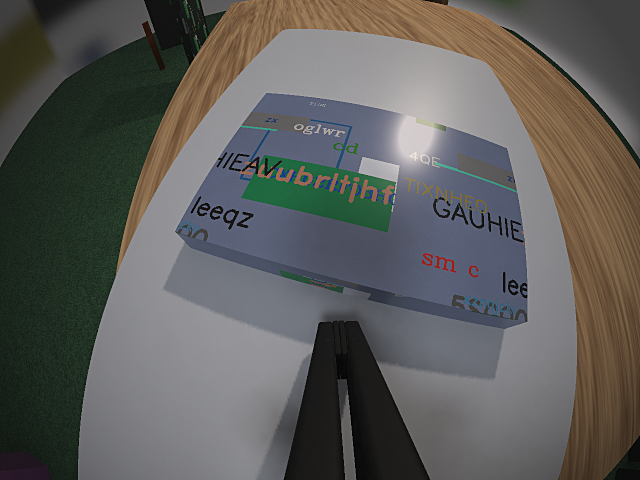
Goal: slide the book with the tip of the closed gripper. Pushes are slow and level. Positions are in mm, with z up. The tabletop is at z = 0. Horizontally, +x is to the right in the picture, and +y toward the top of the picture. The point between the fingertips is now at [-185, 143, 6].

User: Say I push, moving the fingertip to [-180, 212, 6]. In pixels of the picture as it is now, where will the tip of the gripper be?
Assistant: [343, 204]

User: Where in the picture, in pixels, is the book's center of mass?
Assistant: [374, 185]

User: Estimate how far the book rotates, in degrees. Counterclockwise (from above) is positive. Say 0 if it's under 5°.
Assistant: -8
